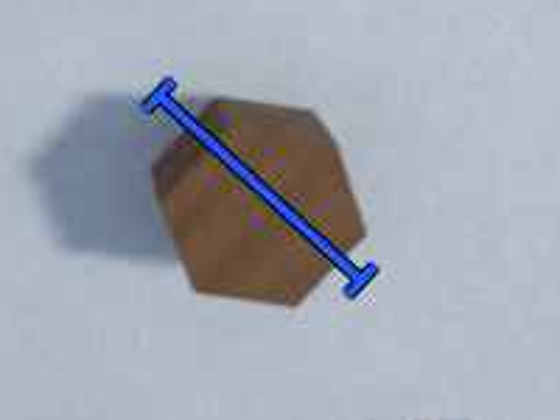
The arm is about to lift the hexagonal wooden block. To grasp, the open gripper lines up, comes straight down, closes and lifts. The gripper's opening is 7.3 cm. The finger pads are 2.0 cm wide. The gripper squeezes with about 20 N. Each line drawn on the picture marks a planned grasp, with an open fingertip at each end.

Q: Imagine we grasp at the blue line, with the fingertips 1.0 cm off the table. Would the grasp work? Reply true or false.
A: true
